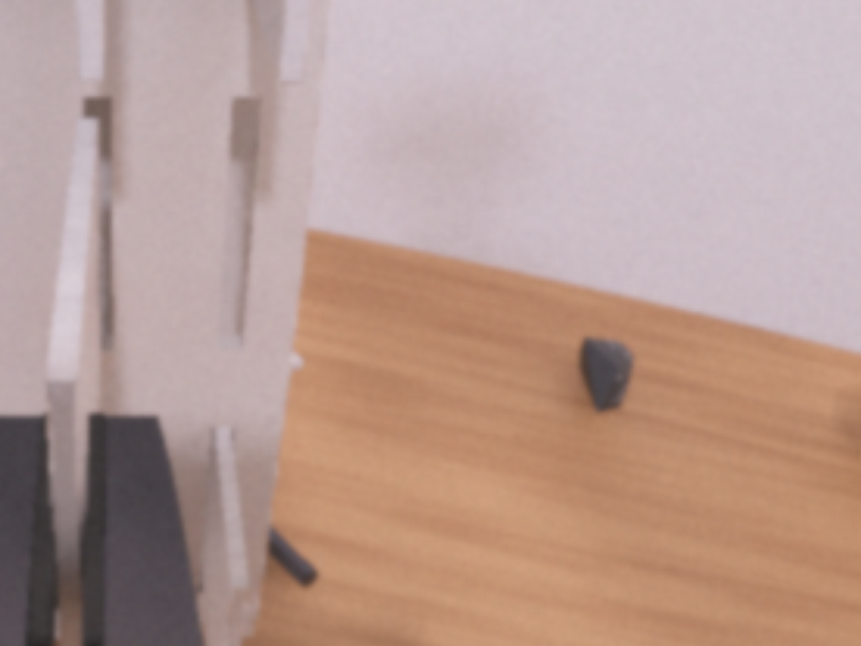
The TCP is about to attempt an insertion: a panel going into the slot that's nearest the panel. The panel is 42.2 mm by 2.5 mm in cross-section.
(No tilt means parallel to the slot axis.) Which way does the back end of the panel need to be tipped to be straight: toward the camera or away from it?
The back end needs to be tipped away from the camera.

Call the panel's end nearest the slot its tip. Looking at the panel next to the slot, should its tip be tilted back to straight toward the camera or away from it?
Its tip should be tilted back toward the camera.

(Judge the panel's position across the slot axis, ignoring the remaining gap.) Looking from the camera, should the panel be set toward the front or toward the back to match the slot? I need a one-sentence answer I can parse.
It should be set toward the back.

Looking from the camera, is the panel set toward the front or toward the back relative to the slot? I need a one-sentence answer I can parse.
It is set toward the front.

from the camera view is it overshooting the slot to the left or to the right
to the left

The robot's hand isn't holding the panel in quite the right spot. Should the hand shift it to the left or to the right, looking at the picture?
It should shift it to the right.

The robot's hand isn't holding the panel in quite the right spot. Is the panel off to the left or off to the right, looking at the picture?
It's off to the left.
